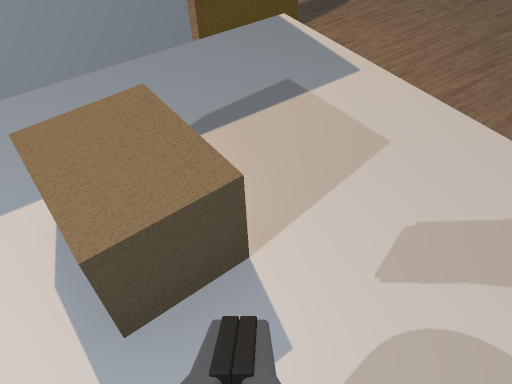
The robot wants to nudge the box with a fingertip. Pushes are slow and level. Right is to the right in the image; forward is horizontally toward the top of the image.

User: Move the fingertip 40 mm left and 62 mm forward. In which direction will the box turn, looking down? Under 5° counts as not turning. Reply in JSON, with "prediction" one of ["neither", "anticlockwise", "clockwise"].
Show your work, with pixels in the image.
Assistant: The push goes from (240, 345) to (152, 208).
In the image, it goes mostly up.
The center of mass is at (134, 198). Projected to the push's height, it's at (121, 164).
The push's line passes through the center of mass.
Pushing up, through the center of mass, slides it with almost no turn.
Answer: {"prediction": "neither"}
